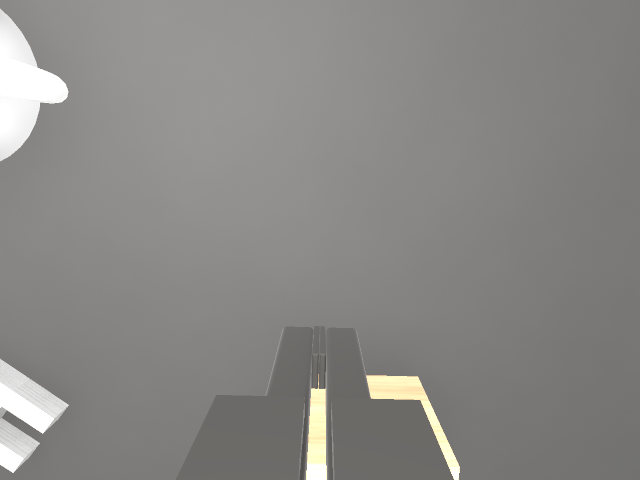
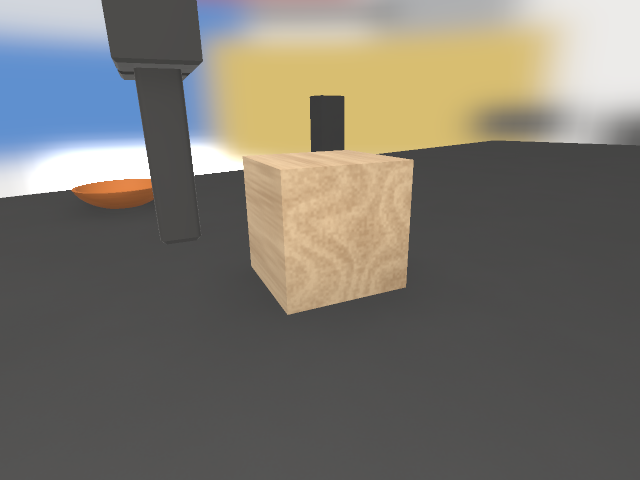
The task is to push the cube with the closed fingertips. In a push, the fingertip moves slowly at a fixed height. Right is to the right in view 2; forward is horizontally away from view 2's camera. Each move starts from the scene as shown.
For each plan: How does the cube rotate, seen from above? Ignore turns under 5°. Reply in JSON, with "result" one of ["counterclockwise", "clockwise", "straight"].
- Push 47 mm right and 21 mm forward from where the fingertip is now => {"result": "counterclockwise"}
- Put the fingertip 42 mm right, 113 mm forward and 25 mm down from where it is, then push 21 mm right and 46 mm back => {"result": "clockwise"}
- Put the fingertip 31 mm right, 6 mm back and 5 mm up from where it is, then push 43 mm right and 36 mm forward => {"result": "counterclockwise"}
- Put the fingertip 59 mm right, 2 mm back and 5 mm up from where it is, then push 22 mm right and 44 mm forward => {"result": "counterclockwise"}
